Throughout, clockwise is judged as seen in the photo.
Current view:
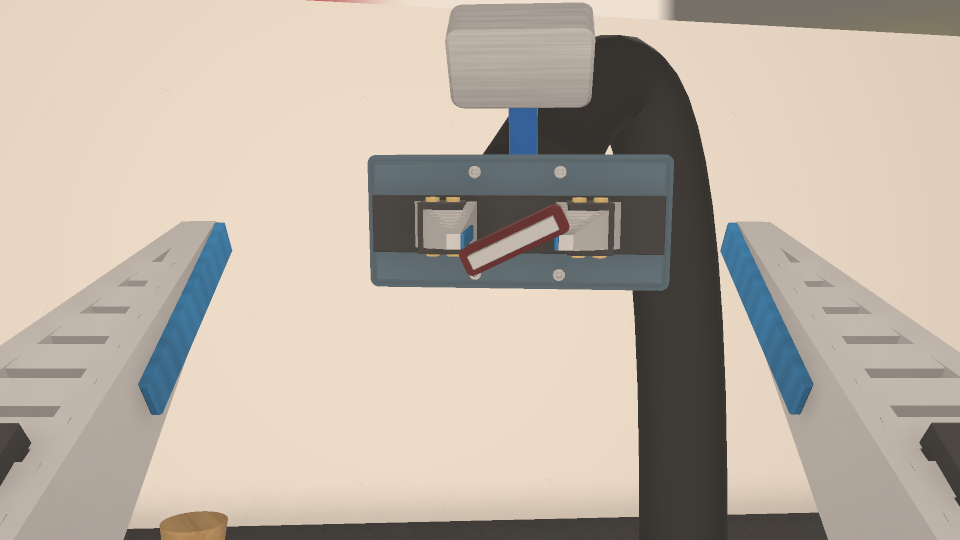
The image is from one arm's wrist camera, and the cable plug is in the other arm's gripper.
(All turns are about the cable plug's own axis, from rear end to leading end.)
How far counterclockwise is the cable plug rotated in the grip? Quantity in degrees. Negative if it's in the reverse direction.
26
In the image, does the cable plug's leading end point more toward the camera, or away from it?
Toward
